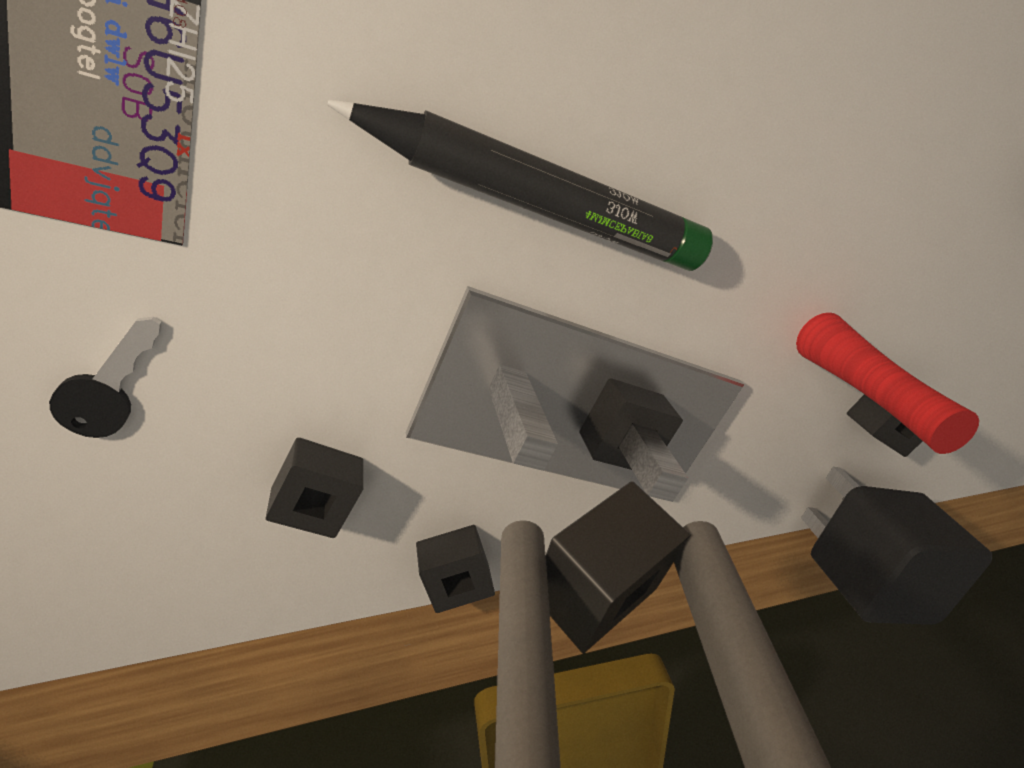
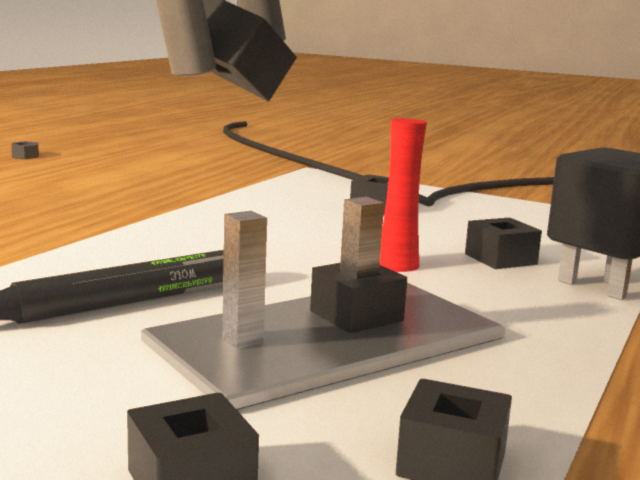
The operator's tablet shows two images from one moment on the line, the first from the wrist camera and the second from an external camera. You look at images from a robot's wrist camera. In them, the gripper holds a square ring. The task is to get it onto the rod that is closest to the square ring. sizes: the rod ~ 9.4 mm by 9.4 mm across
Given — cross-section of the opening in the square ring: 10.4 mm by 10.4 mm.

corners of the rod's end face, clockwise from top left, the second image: (224, 213), (251, 210), (267, 217), (239, 221)
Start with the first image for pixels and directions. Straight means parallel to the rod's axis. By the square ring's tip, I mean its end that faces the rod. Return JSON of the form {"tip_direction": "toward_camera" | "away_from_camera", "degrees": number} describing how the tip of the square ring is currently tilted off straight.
{"tip_direction": "toward_camera", "degrees": 27}
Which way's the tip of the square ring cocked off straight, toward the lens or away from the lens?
Toward
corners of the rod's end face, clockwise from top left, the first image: (527, 436), (558, 444), (543, 470), (513, 463)
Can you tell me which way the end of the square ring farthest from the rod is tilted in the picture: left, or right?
Right
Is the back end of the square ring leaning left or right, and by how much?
Right, 22°
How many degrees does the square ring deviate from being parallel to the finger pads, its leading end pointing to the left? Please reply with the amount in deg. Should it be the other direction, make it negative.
40
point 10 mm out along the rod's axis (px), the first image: (544, 476)
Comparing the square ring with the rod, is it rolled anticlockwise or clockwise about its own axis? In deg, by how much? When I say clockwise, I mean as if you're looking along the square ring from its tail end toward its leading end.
23° anticlockwise
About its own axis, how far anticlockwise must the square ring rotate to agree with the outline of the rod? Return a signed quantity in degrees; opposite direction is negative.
-23
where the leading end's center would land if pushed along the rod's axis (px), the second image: (220, 210)
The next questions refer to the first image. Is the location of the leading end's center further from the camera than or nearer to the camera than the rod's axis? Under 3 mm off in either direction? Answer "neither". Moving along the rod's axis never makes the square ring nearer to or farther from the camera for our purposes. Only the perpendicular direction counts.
nearer
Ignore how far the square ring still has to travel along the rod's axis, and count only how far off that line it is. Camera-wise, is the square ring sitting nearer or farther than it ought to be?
nearer
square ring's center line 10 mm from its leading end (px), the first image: (615, 574)
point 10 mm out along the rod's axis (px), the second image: (246, 182)
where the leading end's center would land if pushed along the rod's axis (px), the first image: (535, 426)
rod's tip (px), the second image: (245, 215)
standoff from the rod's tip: 41.8 mm
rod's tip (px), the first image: (535, 453)
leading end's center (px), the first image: (581, 538)
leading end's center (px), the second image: (223, 70)
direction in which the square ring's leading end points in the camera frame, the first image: [-0.64, -0.60, 0.47]
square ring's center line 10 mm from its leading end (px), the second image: (241, 41)
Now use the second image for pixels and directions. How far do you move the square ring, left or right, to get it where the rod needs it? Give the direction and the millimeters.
7.4 mm right
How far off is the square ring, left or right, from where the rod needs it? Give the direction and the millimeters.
7.4 mm left
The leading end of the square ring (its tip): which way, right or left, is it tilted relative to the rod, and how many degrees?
Left, 31°
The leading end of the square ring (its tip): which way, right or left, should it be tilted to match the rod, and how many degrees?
Right, 31°
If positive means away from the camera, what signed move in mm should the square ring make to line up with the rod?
-5.1 mm
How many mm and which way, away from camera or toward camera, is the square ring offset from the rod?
5.1 mm away from the camera.
